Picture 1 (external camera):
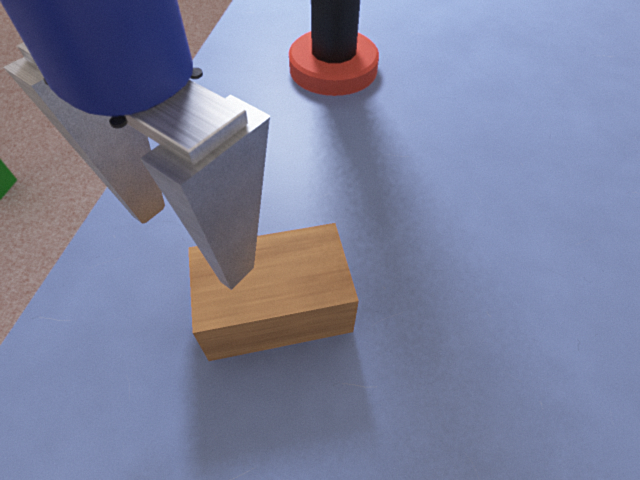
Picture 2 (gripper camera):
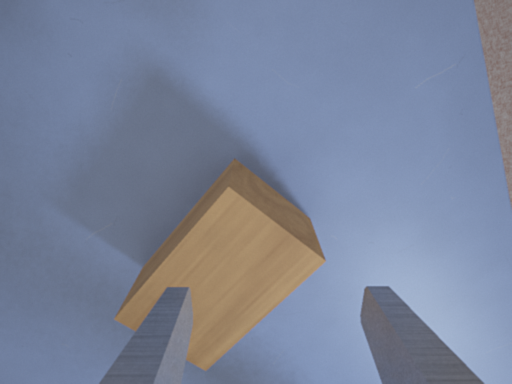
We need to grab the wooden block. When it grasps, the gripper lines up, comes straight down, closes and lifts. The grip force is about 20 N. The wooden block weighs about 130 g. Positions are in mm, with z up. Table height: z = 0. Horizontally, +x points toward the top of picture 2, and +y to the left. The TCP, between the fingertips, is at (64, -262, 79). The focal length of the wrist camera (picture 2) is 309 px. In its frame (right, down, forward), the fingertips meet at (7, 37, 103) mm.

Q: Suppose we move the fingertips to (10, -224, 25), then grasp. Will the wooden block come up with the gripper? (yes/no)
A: no

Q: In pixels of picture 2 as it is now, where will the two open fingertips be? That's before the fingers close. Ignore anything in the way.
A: (150, 310) and (251, 310)

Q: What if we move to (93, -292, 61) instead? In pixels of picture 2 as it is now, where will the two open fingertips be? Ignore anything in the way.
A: (278, 200) and (440, 199)

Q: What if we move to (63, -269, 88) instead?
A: (208, 325) and (392, 323)
